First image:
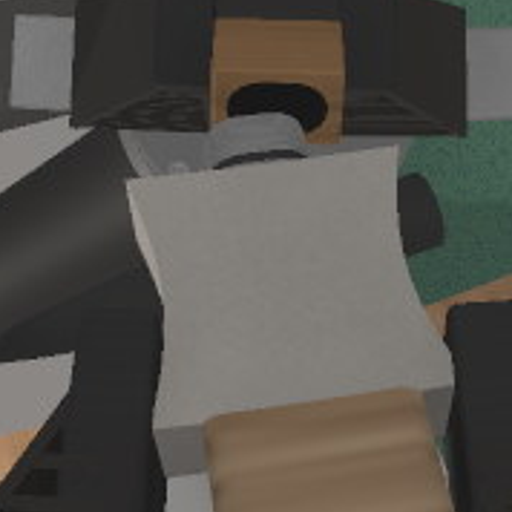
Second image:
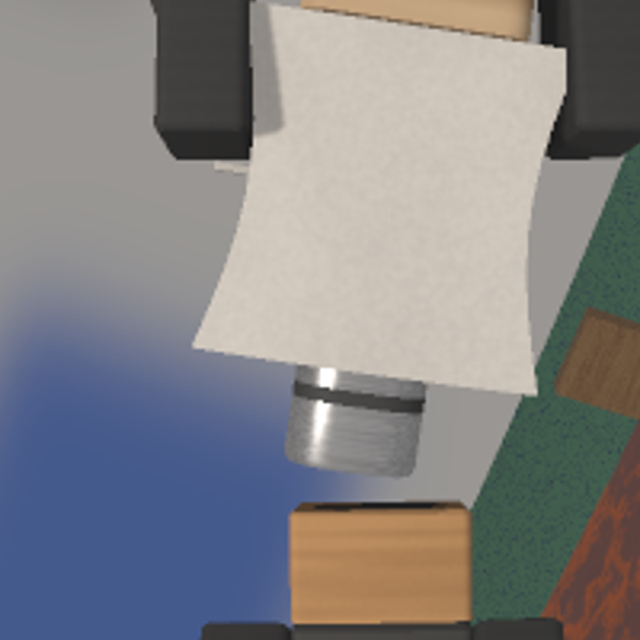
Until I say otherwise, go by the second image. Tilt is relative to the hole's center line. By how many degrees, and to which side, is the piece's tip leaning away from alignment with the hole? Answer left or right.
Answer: 8.9 degrees, left
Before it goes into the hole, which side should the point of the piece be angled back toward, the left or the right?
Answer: It should be angled back toward the right.
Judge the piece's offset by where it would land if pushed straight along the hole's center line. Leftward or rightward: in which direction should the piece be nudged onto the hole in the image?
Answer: Rightward
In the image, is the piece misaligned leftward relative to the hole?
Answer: Yes
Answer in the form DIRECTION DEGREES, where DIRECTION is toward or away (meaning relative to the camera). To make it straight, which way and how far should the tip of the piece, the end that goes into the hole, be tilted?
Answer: toward 5.8
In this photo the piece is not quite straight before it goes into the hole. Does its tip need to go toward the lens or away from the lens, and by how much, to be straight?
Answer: Toward the lens, 5.8°
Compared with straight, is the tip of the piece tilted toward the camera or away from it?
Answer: The tip is tilted 5.8° away from the camera.
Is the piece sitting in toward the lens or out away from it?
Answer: in
